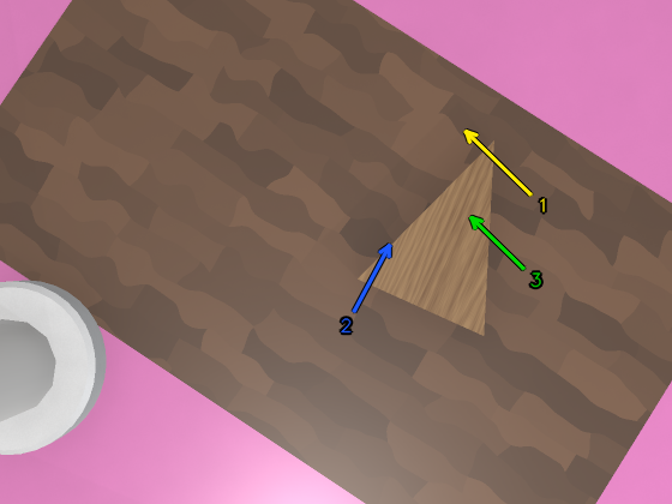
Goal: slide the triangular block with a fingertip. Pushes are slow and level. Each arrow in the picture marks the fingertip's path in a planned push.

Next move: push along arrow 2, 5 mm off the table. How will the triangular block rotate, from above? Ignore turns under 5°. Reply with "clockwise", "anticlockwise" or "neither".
clockwise
